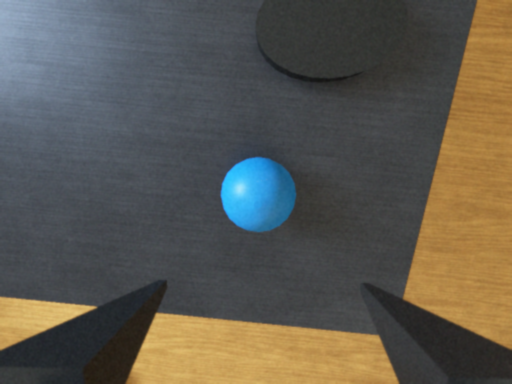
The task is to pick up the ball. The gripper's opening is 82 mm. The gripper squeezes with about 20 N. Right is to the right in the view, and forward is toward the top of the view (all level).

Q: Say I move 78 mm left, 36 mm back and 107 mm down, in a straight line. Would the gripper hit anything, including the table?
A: No.

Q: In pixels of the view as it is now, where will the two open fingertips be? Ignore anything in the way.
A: [120, 250] and [218, 251]

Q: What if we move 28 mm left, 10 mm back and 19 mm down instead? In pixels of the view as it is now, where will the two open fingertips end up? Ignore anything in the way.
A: [126, 280] and [289, 282]

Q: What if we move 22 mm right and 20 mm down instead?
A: [224, 261] and [391, 264]

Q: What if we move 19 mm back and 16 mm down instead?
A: [180, 300] and [346, 303]

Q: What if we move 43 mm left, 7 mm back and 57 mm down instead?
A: [131, 242] and [260, 243]

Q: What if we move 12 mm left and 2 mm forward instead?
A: [138, 279] and [330, 282]
